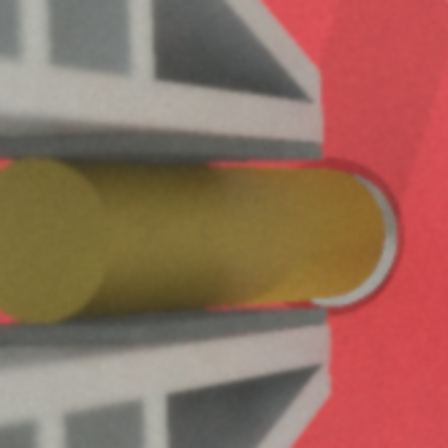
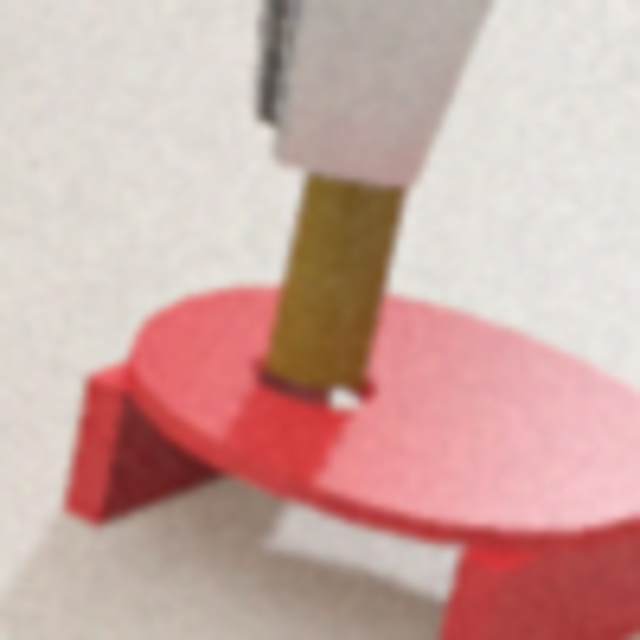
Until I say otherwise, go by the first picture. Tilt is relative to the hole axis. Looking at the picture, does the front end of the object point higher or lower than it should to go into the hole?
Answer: higher
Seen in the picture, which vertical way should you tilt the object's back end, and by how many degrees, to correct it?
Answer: Up, 7°
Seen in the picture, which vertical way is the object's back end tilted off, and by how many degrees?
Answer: Down, 7°
